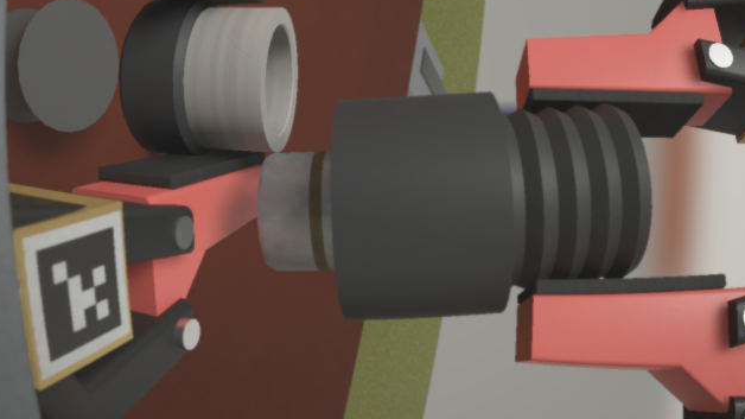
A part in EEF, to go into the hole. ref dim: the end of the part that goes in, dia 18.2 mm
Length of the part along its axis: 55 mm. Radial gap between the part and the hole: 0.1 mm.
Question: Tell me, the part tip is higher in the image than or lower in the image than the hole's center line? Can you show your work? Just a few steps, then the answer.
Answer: Tip at (271, 212), hole at (281, 80)
Gap along the axis ≈ 1.5 mm
Pushed straight in, it lands at (262, 211)
Its miss has a component of 132.5 px toward the bottom of the picture
Scale that way ≈ 6.19 px/mm
Offset = 132.5 / 6.19 = 21.4 mm
Answer: Lower
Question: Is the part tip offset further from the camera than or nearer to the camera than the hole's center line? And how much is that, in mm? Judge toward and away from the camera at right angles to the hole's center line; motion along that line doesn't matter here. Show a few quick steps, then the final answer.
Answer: Tip at (271, 212), hole at (281, 80)
Gap along the axis ≈ 1.5 mm
Pushed straight in, it lands at (262, 211)
Its miss has a component of 12.2 px nearer to the camera
Scale that way ≈ 1.63 px/mm
Offset = 12.2 / 1.63 = 7.5 mm
Answer: Nearer, 7.5 mm
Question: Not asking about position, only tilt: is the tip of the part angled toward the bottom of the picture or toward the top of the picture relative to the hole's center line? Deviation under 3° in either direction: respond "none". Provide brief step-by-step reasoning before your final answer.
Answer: Tip at (271, 212)
50 mm back along its center line: (593, 194)
If it were straight, that would be at (596, 225)
The difference has a component of 29.7 px toward the top of the picture
At about 6.49 px/mm, that's 29.7 / 6.49 = 4.6 mm
Its back end leans asin(4.6 / 50) = 5° that way, so its tip points toward the bottom of the picture
Answer: Down
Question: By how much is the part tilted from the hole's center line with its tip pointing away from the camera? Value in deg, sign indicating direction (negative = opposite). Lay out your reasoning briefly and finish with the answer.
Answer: Tip at (271, 212)
50 mm back along its center line: (593, 194)
If it were straight, that would be at (596, 225)
The difference has a component of 3.8 px further from the camera
At about 1.83 px/mm, that's 3.8 / 1.83 = 2.1 mm
Its back end leans asin(2.1 / 50) = 2° that way, so its tip points nearer to the camera
Answer: -2
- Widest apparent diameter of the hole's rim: 109 px
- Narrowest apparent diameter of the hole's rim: 28 px
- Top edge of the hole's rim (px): (284, 26)
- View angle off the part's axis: 77°
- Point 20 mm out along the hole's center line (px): (399, 83)
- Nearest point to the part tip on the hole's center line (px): (289, 80)
